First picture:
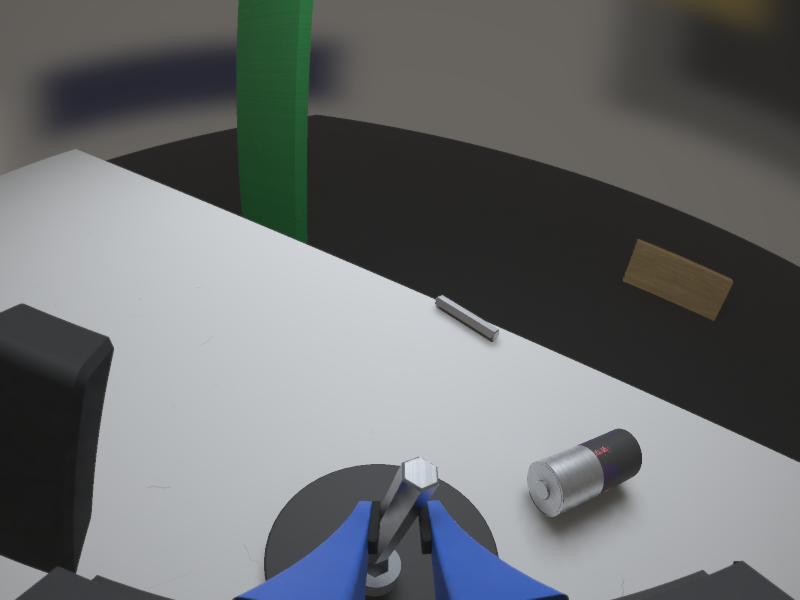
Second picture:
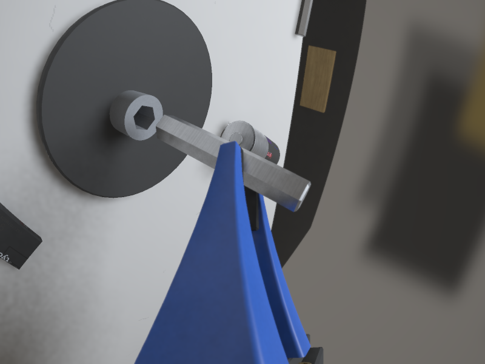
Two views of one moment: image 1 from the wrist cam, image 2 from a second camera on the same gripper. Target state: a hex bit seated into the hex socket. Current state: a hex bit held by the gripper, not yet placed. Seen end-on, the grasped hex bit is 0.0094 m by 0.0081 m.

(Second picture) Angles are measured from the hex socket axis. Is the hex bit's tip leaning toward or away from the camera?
It's leaning toward the camera.
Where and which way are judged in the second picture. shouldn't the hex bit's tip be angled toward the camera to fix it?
no
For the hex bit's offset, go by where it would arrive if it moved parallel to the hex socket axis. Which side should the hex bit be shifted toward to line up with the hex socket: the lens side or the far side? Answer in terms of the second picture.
the far side
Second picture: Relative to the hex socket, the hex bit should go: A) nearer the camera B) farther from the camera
B
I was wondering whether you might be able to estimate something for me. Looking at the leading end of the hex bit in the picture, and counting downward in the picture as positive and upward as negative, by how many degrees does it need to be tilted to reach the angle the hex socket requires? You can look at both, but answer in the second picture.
+3°
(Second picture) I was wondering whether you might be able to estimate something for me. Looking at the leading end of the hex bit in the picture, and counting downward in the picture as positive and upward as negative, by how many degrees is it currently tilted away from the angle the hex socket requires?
-3°
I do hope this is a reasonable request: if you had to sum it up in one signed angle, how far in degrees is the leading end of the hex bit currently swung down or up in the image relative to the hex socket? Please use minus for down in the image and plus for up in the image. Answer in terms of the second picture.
+3°
